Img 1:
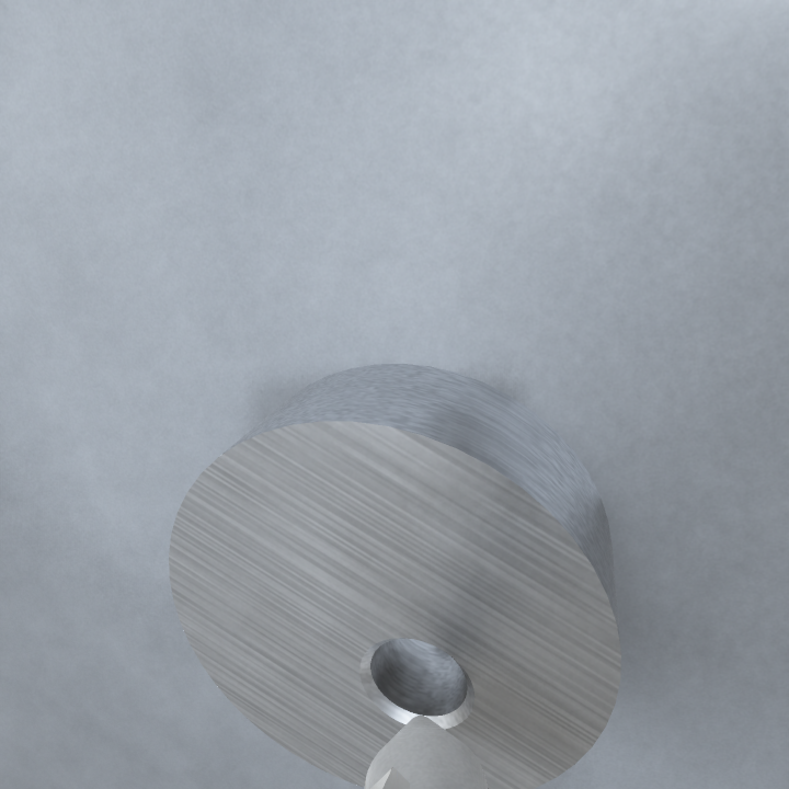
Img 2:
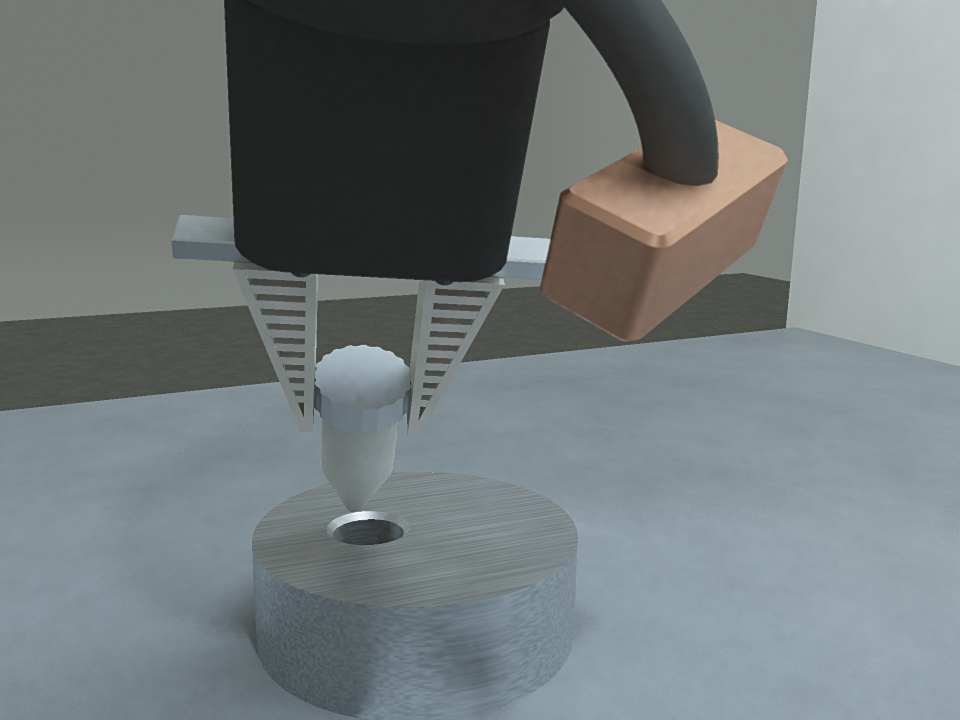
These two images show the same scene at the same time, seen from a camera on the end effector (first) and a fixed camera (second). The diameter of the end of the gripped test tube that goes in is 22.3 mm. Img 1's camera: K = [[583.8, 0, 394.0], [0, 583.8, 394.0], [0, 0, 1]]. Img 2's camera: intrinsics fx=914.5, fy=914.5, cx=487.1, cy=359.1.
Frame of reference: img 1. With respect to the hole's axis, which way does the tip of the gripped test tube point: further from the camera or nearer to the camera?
Further
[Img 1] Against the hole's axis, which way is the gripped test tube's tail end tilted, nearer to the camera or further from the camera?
Nearer
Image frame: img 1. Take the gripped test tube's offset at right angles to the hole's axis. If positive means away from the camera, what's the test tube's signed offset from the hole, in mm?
+2.5 mm
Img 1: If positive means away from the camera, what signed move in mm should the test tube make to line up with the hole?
-2.5 mm
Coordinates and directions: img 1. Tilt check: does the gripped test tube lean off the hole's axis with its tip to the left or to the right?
Left
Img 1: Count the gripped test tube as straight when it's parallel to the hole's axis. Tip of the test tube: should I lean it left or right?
Right.
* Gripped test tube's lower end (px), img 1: [420, 728]
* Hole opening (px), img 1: [415, 685]
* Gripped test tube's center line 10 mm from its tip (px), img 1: [423, 757]
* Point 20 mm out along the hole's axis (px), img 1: [390, 767]
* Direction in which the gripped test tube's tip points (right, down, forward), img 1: [0.00, 0.00, 1.00]
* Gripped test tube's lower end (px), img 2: [354, 505]
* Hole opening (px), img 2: [368, 527]
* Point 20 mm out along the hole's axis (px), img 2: [367, 469]
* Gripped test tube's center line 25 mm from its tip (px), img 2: [358, 451]
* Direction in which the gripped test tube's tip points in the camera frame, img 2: [-0.14, 0.76, 0.63]
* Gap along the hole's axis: 7.7 mm
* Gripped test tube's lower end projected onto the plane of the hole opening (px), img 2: [354, 527]
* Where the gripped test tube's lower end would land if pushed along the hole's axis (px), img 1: [428, 698]
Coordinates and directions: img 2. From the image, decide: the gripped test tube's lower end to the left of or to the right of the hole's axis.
Left
